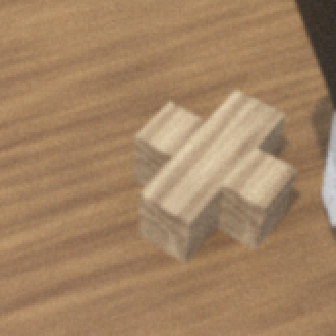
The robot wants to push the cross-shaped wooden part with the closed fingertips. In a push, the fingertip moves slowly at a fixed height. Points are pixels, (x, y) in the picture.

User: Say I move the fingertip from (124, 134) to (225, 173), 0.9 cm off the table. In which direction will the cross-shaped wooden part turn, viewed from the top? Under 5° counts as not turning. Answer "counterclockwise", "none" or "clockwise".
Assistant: clockwise
